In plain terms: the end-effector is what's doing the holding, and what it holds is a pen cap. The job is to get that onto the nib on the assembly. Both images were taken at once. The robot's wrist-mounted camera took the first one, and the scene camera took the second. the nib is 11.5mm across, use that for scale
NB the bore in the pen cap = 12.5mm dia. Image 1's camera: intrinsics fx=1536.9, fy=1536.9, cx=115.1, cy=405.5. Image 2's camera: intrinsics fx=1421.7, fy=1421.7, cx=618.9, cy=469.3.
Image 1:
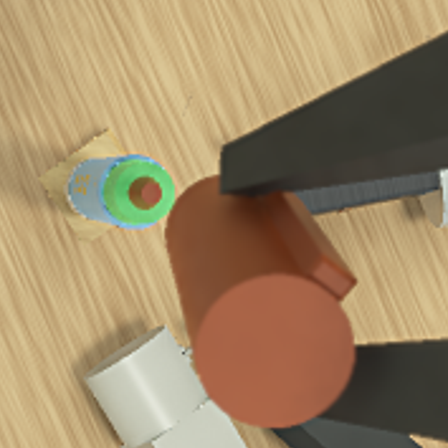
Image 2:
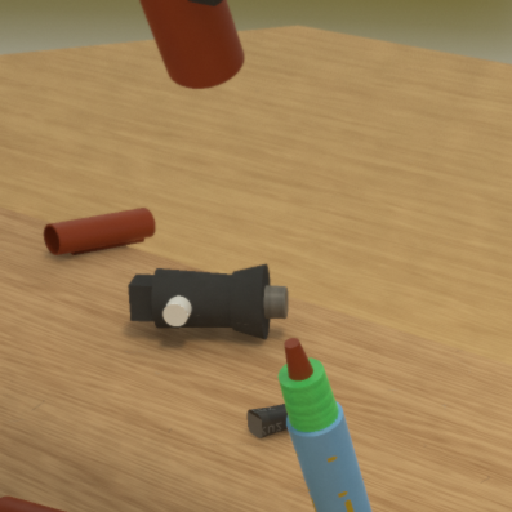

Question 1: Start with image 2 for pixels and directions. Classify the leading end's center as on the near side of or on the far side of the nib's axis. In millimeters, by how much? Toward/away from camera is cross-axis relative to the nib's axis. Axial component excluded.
Near side, 4.0 mm
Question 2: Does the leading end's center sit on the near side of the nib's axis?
Yes
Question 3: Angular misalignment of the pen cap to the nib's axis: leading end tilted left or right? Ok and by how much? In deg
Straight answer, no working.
Right, 2°
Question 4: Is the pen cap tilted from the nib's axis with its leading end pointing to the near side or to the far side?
Far side
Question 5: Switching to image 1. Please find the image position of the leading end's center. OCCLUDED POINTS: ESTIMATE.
(224, 232)
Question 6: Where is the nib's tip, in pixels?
(152, 193)
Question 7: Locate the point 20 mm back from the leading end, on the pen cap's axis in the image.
(241, 273)
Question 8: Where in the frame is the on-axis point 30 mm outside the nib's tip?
(180, 195)
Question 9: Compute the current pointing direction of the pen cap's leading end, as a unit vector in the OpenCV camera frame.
[-0.02, -0.32, 0.95]
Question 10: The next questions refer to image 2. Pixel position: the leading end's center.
(206, 63)
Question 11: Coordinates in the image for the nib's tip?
(291, 342)
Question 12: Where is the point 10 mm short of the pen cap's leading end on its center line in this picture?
(190, 19)
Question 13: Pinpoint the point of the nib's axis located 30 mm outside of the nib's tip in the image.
(257, 231)
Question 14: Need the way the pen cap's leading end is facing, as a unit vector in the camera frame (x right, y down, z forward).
[0.04, 0.55, 0.83]
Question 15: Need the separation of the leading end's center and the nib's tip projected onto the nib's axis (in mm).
70.4 mm
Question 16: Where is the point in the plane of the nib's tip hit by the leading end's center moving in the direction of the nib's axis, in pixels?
(295, 353)
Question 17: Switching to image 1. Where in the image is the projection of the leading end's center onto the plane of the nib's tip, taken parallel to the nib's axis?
(146, 217)
